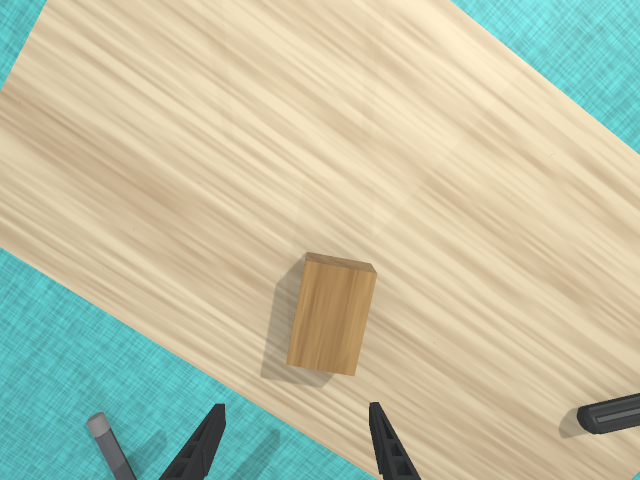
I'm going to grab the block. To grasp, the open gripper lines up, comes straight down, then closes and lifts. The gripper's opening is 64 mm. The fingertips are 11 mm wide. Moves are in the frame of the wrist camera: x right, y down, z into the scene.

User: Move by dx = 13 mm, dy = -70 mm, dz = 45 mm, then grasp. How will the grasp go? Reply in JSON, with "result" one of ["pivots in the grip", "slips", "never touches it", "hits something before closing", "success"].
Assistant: {"result": "slips"}

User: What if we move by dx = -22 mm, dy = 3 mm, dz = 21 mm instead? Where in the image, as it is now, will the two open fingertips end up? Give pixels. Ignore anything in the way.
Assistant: (193, 400) and (319, 399)

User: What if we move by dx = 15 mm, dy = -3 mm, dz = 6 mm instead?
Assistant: (262, 400) and (400, 399)
